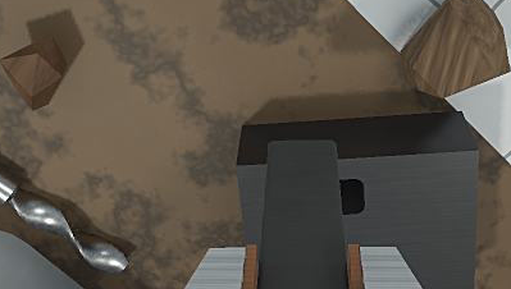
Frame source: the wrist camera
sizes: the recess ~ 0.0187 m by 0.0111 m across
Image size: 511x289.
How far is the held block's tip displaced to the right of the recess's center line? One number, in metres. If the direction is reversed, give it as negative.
-0.0067
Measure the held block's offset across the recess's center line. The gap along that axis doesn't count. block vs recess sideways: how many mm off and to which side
6.7 mm, left
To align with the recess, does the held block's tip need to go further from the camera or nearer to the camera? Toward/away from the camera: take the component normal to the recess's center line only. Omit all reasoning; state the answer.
further
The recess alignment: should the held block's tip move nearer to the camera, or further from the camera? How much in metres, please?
further, 0.0220 m
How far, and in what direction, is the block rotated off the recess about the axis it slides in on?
4 degrees clockwise
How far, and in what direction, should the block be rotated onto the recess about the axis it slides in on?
4 degrees counterclockwise
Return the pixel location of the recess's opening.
(330, 198)
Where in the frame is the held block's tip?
(302, 155)
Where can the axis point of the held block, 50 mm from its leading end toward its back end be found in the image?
(302, 276)
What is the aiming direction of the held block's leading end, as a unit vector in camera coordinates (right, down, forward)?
[0.01, -0.47, 0.88]
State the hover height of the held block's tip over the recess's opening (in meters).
0.0169 m
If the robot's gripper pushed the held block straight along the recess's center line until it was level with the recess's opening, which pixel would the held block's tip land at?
(302, 126)
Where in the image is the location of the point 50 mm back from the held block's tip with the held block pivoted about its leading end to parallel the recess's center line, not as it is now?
(302, 276)
